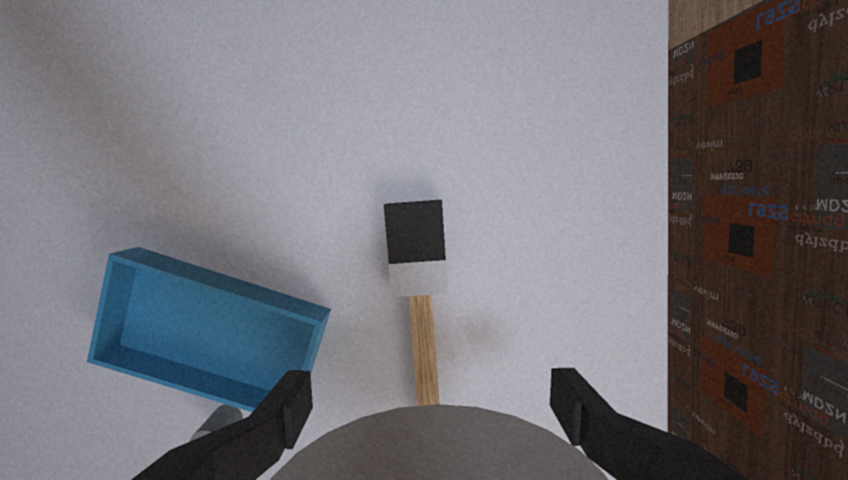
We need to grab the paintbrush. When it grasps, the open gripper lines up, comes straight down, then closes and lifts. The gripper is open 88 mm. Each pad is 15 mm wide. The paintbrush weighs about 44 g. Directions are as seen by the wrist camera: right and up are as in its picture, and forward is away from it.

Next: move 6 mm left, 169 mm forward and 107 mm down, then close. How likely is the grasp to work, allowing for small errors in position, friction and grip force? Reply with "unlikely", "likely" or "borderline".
likely
